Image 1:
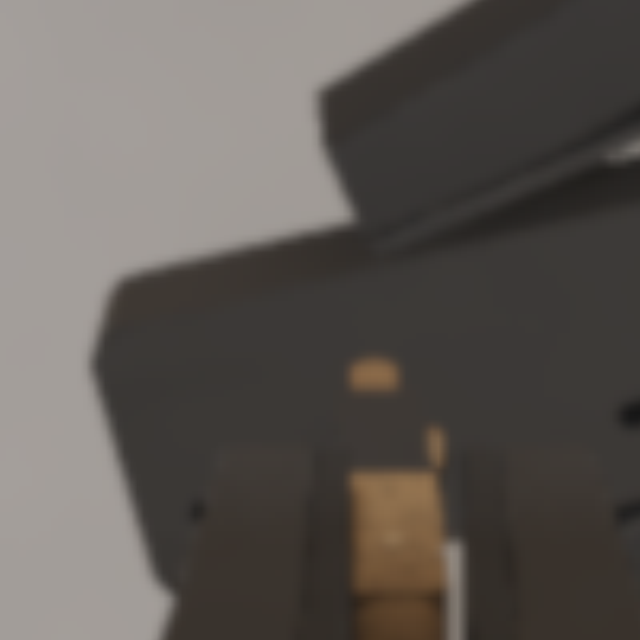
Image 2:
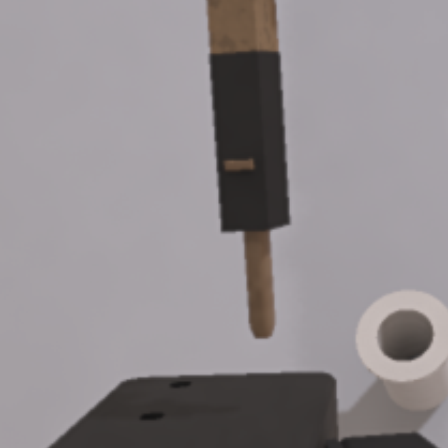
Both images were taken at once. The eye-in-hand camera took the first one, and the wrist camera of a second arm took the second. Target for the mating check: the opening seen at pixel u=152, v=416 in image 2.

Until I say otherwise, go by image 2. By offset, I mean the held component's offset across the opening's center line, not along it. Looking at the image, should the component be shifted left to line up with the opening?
Yes
